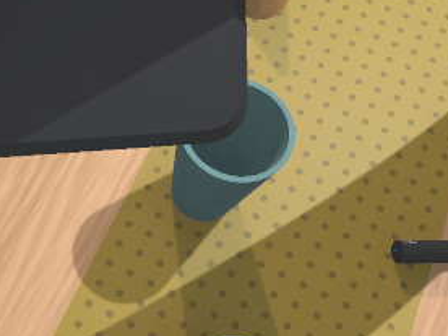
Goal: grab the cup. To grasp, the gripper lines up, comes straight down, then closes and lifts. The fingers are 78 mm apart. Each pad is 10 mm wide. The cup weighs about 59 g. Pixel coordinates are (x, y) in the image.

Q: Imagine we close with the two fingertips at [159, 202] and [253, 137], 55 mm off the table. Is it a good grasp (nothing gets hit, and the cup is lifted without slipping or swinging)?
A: No.
